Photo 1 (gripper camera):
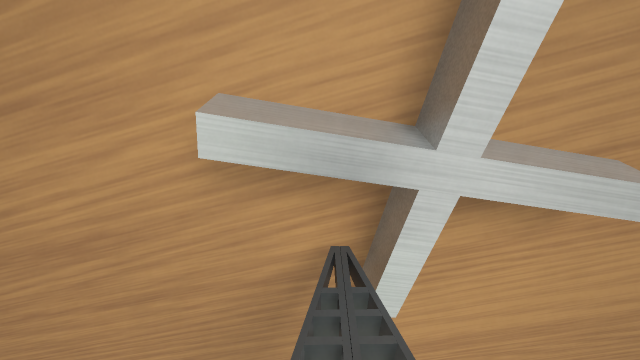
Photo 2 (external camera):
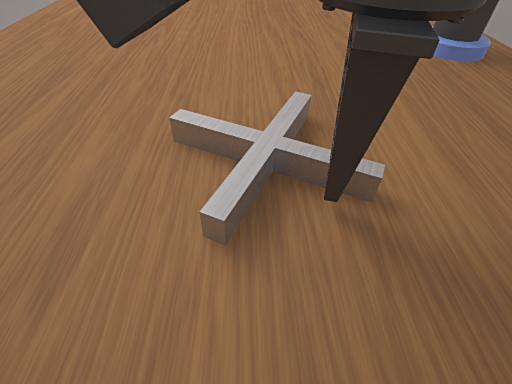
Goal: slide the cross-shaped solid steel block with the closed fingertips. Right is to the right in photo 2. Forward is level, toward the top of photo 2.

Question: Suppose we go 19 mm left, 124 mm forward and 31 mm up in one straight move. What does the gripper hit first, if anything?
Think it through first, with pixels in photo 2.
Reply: Path of the gripper's tip: [330, 196] to [290, 69]
Height above the table: 9 mm to 40 mm
After 12 mm, a finger hits the cross-shaped solid steel block at [337, 165].
Answer: The cross-shaped solid steel block
